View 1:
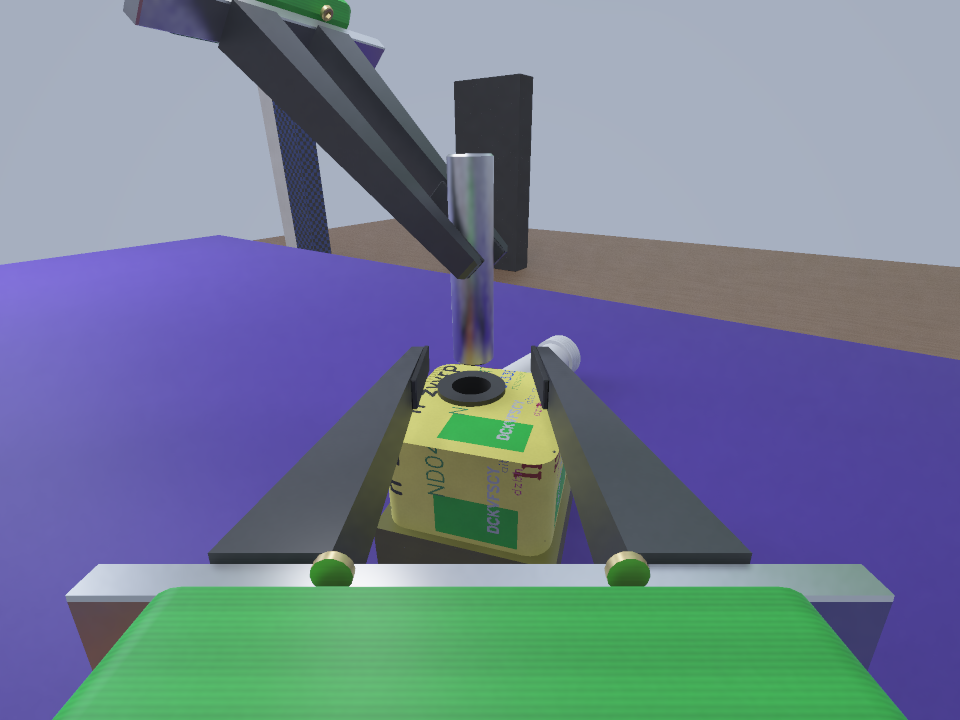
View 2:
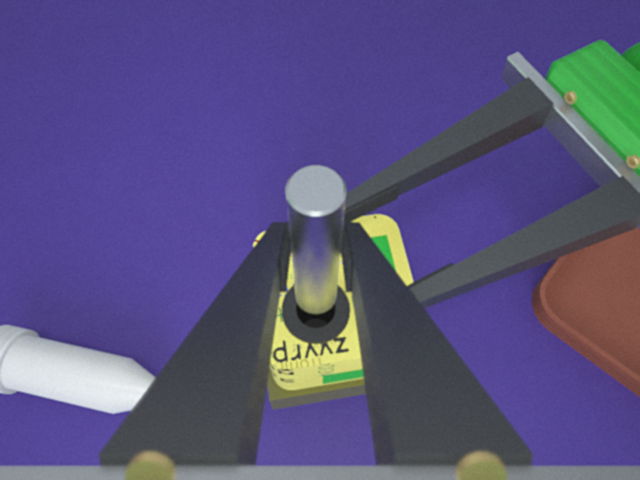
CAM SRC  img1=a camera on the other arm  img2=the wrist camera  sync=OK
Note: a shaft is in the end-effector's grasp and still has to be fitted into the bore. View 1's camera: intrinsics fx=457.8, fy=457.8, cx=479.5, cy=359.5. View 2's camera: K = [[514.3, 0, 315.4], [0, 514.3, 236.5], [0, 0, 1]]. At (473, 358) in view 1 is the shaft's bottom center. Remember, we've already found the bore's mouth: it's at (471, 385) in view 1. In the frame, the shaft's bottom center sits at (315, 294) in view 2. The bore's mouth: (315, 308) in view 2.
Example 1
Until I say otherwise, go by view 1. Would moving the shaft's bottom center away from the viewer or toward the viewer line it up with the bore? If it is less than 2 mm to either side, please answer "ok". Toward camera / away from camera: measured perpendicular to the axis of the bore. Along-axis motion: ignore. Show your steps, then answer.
View 1: bottom at (473, 358), bore at (471, 385)
View 2: bottom at (315, 294), bore at (315, 308)
Let g be the gap along the axis, d the offset away from view 1's camera, and s the offset to the right in view 1
s ≈ 1.0 mm
In view 1 it looks 10.1 mm out along the axis: 0.89 g + 0.46 d = 10.1
In view 2 it looks 0.0 mm across the axis (right is positive): -0.88 d - 0.47 s = 0.0
Solving: g = 11.6 mm, d = -0.5 mm
Answer: ok
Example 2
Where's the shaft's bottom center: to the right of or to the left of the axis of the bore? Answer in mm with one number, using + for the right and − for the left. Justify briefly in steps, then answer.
Bottom at (473, 358), bore at (471, 385)
Gap along the axis ≈ 11.7 mm
Pushed straight in, it lands at (473, 385)
Its miss has a component of 2.5 px to the right
Scale that way ≈ 2.58 px/mm
Offset = 2.5 / 2.58 = 1.0 mm
Answer: 1.0
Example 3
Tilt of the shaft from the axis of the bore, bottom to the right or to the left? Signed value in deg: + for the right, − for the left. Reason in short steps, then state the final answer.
Bottom at (473, 358)
50 mm back along its center line: (471, 220)
If it were straight, that would be at (471, 220)
The difference has a component of 0.0 px to the left
At about 3.02 px/mm, that's 0.0 / 3.02 = 0.0 mm
Its upper end leans asin(0.0 / 50) = 0° that way
Answer: 0
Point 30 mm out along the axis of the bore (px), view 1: (469, 311)
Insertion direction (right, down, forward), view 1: [0.01, 0.91, 0.41]
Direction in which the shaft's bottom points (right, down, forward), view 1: [0.01, 0.91, 0.41]
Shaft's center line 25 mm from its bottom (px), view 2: (315, 265)
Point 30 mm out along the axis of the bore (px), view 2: (315, 277)
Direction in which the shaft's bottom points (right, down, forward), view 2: [0.00, 0.47, 0.88]
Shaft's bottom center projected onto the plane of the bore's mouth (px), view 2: (315, 306)
